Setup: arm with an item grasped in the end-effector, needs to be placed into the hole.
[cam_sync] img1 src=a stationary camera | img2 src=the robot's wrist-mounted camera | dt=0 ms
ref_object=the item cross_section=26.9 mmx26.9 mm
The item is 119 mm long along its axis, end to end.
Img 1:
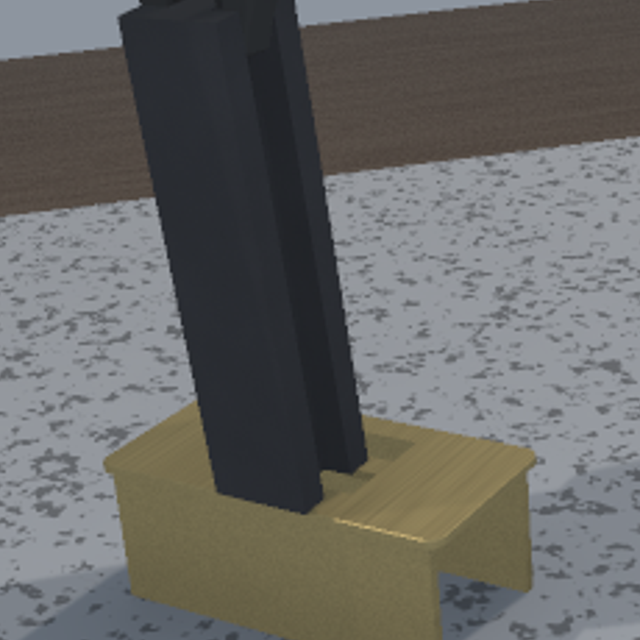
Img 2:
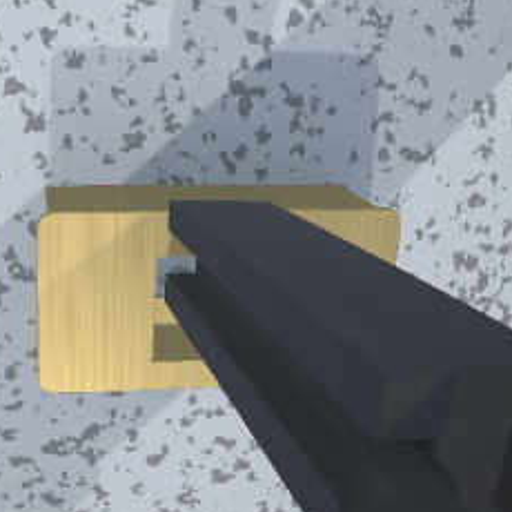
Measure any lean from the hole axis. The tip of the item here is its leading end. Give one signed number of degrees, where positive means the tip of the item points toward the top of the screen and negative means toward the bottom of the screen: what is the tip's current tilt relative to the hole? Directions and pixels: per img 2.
-5
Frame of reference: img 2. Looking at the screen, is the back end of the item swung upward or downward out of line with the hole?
upward
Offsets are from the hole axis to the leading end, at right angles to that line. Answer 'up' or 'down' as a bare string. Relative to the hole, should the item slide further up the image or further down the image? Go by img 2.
down
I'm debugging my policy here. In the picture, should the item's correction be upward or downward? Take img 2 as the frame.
Downward
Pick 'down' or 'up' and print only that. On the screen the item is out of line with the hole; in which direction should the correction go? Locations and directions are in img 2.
down
